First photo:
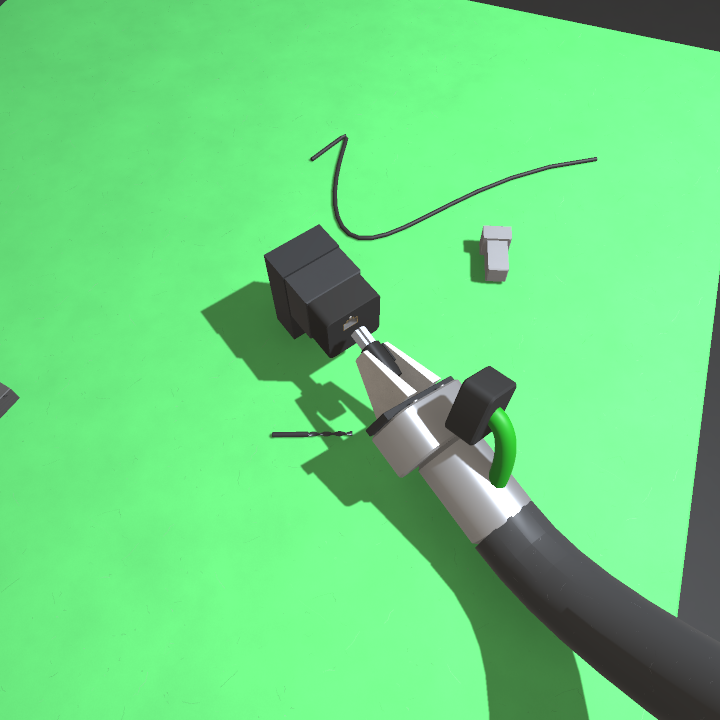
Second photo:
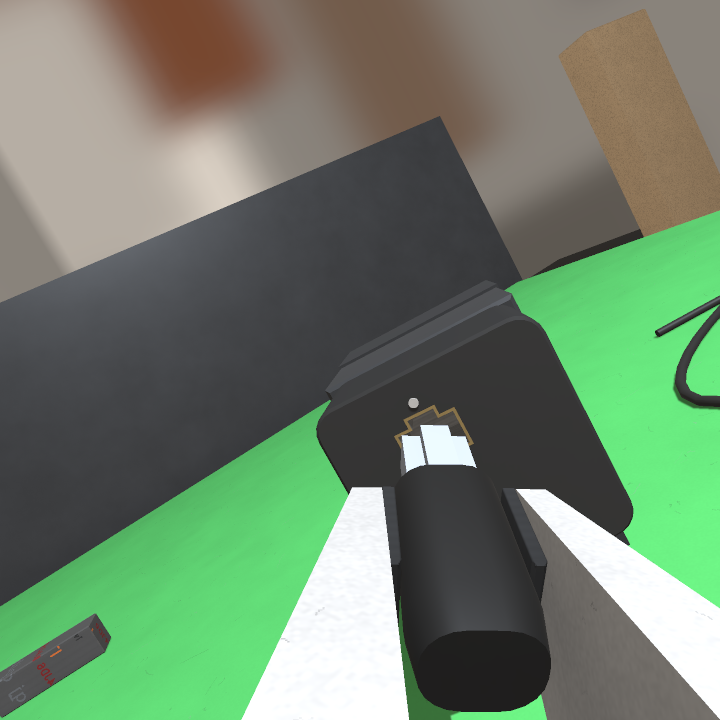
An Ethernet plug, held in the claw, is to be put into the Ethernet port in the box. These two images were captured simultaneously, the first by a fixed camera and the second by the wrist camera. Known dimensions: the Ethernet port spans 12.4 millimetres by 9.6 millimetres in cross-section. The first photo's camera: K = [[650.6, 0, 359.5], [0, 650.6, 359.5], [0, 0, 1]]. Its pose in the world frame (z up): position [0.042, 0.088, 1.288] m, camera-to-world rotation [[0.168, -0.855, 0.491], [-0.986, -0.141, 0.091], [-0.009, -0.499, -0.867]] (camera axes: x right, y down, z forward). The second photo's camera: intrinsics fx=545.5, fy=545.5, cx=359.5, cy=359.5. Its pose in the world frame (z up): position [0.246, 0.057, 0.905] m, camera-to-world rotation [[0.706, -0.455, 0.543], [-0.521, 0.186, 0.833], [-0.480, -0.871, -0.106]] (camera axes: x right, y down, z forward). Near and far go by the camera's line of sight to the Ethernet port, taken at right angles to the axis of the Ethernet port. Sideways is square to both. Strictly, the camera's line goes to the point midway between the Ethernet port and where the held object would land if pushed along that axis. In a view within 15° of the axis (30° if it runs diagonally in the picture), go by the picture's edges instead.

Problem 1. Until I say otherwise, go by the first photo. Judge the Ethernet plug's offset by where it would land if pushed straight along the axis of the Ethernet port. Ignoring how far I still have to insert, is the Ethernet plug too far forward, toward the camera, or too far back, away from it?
It's too far forward.
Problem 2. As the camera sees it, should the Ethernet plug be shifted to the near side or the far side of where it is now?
the far side
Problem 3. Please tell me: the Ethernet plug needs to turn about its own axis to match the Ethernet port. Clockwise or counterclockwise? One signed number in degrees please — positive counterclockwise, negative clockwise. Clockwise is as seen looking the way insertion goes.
+30
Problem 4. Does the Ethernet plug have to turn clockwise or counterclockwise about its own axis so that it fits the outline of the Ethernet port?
counterclockwise
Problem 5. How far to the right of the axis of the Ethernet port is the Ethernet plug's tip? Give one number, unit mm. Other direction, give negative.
+0.4
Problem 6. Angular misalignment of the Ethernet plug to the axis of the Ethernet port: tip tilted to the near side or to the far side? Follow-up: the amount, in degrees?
near side, 11°
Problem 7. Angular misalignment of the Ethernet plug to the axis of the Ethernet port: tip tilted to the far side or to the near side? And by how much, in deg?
near side, 11°
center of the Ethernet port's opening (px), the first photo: x=350, y=323
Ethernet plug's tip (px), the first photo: x=357, y=330
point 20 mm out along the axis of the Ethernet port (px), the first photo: x=366, y=341
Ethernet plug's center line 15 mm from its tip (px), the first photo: x=369, y=346
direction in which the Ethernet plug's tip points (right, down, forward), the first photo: [-0.59, -0.78, 0.22]
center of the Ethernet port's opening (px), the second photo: x=433, y=439
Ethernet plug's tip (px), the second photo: x=432, y=451
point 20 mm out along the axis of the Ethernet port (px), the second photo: x=436, y=478
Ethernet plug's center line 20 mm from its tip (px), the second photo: x=447, y=518
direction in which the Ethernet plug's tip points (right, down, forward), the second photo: [0.01, -0.35, 0.94]
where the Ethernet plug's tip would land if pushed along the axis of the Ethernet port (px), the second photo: x=431, y=435
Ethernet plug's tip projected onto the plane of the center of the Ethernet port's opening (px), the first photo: x=350, y=322
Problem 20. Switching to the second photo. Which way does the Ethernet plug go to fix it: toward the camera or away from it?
Away from the camera, 1.0 mm.
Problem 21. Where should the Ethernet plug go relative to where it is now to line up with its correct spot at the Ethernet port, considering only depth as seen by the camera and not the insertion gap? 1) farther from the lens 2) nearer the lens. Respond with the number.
1
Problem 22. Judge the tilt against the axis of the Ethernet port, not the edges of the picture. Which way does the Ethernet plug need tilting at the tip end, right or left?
Right
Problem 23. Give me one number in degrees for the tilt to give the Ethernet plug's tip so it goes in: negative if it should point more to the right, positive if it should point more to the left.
-5°
